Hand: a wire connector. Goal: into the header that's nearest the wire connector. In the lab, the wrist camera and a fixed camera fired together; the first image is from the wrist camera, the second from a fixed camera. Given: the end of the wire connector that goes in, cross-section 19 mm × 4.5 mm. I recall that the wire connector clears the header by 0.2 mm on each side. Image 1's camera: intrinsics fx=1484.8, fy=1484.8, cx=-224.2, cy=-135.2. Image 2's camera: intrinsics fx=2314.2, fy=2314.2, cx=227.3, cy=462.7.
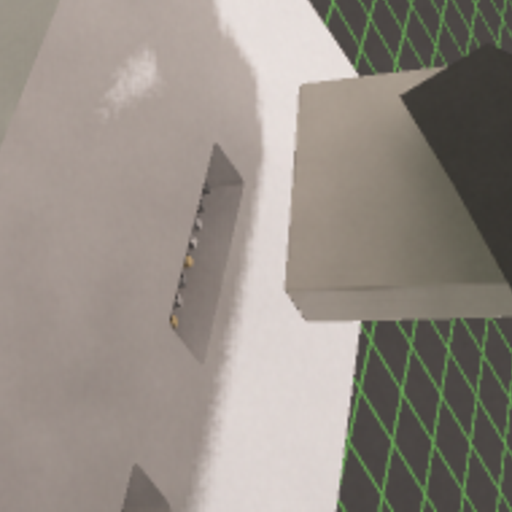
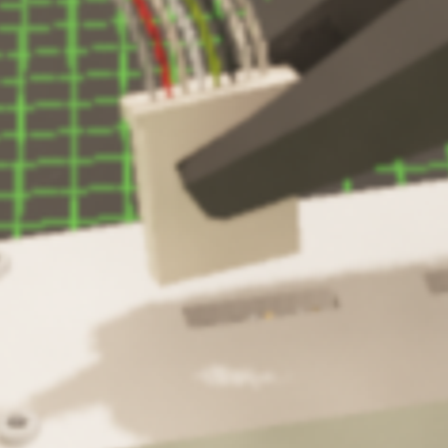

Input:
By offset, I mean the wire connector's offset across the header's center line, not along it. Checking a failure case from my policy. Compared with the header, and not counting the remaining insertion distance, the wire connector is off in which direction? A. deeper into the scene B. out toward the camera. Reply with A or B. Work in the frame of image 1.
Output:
A
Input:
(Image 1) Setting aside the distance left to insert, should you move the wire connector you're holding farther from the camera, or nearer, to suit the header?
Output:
Nearer
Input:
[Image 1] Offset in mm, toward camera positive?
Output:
-3.4 mm
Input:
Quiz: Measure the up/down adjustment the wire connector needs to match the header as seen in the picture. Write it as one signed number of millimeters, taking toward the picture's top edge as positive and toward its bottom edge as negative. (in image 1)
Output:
-2.3 mm
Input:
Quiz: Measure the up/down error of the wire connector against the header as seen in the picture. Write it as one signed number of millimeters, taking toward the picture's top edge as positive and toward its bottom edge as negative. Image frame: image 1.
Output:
+2.3 mm
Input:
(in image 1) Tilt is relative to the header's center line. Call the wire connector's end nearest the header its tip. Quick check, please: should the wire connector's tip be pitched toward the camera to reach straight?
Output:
No
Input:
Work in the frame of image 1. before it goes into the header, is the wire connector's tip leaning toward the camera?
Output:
yes
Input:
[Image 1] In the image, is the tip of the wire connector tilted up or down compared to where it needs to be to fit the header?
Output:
up
